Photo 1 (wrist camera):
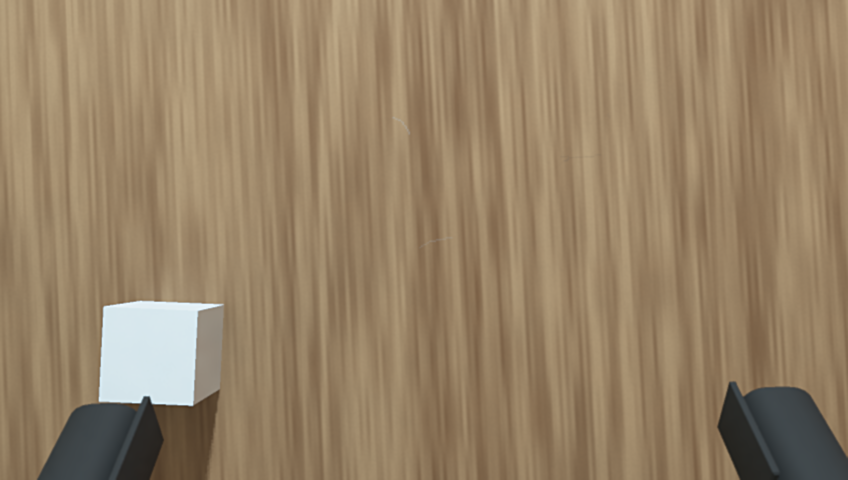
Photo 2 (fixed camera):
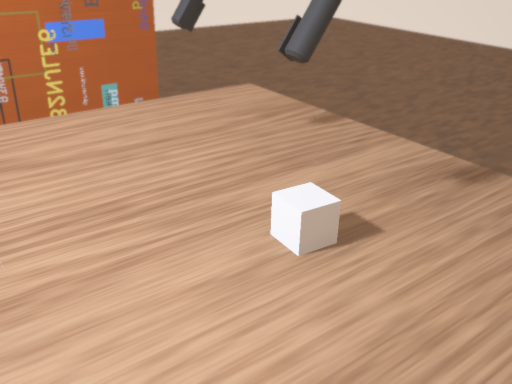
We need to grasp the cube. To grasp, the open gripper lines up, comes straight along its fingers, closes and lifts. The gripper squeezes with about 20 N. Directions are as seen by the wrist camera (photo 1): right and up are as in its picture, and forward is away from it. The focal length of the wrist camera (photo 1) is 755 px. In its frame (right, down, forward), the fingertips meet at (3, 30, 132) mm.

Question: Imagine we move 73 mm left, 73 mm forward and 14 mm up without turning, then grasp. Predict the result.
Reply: It's held firmly, and lifts cleanly.

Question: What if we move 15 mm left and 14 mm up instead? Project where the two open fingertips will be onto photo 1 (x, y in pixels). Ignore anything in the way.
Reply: (70, 336) and (634, 322)

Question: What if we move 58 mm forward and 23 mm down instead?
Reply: (238, 455) and (631, 446)

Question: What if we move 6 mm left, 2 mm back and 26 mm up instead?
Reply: (118, 272) and (690, 257)
